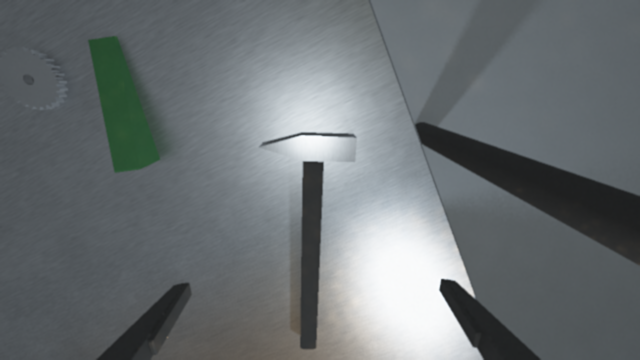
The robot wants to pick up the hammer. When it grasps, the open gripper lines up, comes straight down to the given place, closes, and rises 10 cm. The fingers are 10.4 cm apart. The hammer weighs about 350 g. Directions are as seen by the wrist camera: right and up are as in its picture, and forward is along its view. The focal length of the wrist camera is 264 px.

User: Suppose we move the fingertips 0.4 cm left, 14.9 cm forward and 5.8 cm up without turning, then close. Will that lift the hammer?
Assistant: Yes.

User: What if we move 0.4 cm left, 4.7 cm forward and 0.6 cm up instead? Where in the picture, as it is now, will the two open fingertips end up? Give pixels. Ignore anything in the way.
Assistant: (222, 245) and (396, 243)

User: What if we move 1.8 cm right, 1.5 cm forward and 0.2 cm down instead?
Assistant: (244, 280) and (462, 276)

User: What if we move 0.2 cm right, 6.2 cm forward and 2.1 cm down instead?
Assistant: (241, 282) and (400, 279)

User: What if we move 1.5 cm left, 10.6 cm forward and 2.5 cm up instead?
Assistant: (235, 204) and (362, 202)
